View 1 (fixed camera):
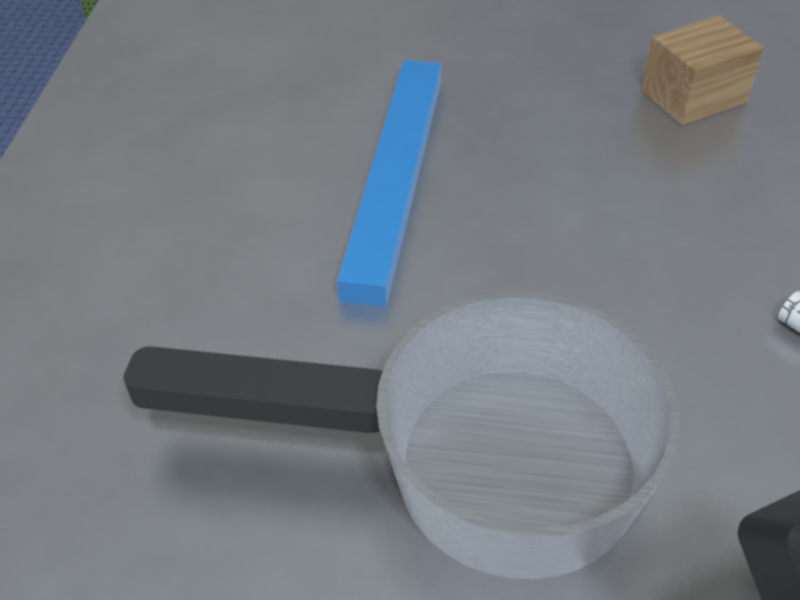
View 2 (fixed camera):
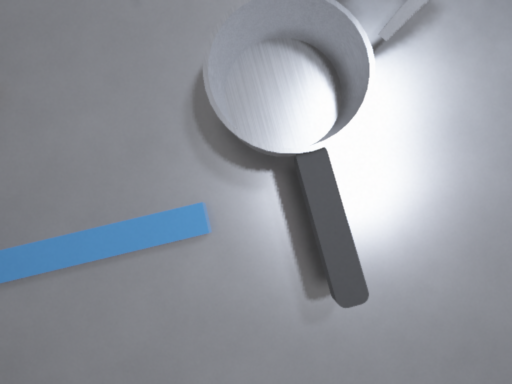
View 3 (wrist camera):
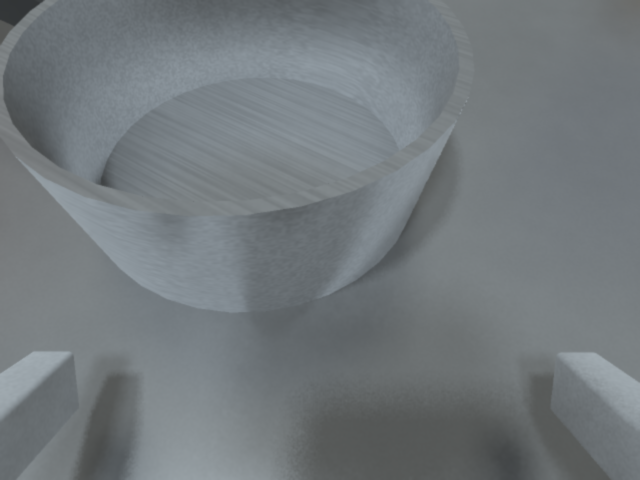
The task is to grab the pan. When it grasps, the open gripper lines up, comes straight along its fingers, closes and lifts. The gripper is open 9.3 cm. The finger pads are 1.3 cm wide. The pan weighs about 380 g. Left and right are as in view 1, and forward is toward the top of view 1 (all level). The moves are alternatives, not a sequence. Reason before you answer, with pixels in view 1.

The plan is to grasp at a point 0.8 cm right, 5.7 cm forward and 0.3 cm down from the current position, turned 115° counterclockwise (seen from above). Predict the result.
Open fingertips: [569, 394] and [773, 518]
Their height above the table: 1.8 cm
Way in: a finger hits the pan at [601, 312].
Answer: A finger hits the pan on the way in.

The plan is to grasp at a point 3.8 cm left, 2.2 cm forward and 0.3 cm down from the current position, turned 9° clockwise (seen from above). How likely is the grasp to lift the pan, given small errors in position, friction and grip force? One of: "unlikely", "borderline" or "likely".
Open fingertips: [446, 562] and [674, 501]
Their height above the table: 1.9 cm
Way in: clear.
The fingers overlap it by 2.3 cm from their tips.
They meet a corner or a slope.
That's too steep for friction to hold.
Answer: unlikely
